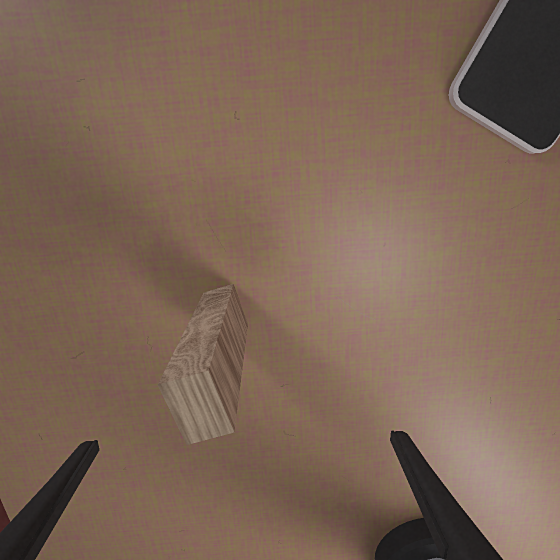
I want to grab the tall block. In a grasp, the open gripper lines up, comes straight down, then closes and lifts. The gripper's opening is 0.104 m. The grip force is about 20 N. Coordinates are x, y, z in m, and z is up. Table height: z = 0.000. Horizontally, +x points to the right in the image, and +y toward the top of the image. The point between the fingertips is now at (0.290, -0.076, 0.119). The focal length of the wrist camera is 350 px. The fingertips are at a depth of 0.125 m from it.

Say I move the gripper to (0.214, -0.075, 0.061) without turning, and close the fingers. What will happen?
A finger hits the tall block on the way in.
